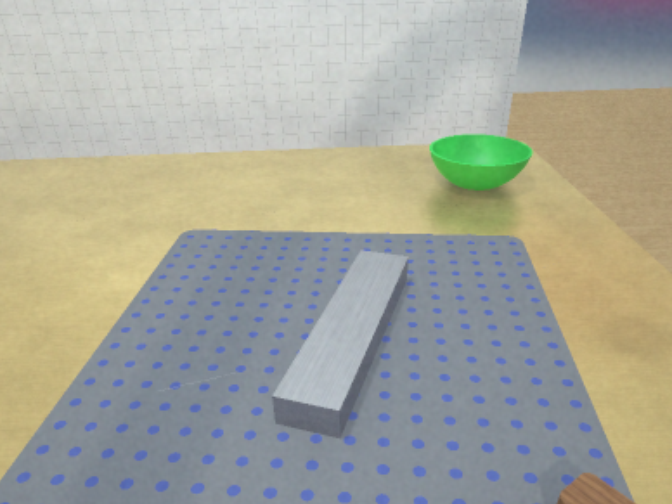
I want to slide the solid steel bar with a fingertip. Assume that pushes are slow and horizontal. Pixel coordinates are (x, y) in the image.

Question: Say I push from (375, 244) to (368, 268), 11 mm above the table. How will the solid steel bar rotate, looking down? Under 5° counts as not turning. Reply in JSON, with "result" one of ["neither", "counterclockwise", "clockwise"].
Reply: {"result": "neither"}

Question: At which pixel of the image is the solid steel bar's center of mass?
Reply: (352, 326)

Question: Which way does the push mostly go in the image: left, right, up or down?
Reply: down
